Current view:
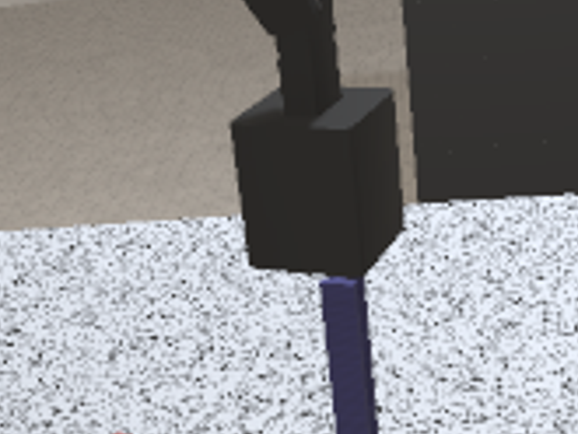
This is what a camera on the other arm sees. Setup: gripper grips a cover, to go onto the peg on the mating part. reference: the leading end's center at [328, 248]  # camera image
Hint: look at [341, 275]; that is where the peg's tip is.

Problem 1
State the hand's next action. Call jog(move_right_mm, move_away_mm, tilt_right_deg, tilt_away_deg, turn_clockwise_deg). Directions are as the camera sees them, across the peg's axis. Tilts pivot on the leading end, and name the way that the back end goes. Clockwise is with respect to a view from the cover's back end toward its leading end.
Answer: jog(1.4, 8.0, 0, -1, -4)

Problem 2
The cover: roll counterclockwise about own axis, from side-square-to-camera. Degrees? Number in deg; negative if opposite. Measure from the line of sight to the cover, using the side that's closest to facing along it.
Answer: -25
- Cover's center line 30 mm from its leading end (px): [305, 31]
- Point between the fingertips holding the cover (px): [307, 11]
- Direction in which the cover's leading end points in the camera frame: [0.11, 0.91, 0.39]
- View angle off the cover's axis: 66 deg
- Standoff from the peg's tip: 8.2 mm
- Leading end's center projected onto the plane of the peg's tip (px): [334, 302]
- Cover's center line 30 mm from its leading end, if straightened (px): [304, 32]
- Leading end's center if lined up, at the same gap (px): [336, 223]
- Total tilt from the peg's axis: 1 deg
